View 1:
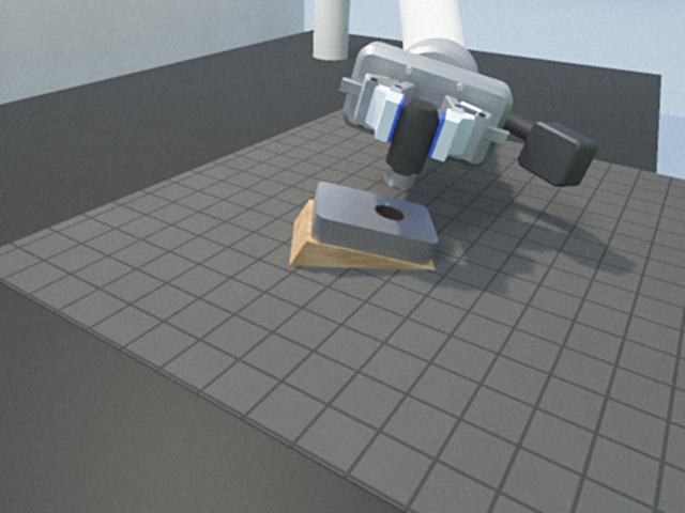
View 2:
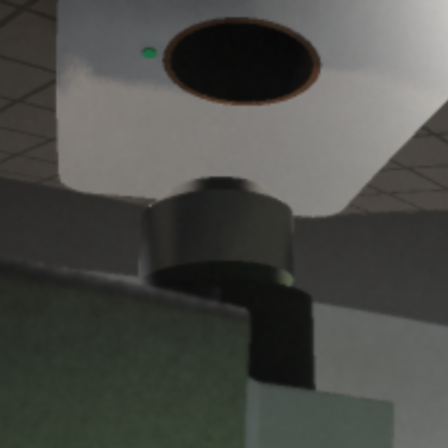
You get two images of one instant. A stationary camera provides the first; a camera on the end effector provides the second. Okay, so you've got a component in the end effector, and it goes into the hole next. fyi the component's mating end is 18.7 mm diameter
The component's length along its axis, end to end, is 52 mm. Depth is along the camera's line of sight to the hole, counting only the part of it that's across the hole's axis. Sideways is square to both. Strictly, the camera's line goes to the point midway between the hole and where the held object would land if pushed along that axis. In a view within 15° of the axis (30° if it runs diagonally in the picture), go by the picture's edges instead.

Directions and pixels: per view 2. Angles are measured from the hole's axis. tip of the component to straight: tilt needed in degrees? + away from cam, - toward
+2°
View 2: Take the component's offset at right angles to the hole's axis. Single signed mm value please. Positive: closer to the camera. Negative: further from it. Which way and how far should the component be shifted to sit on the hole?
1
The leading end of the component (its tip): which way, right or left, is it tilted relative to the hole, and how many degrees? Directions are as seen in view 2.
Left, 5°
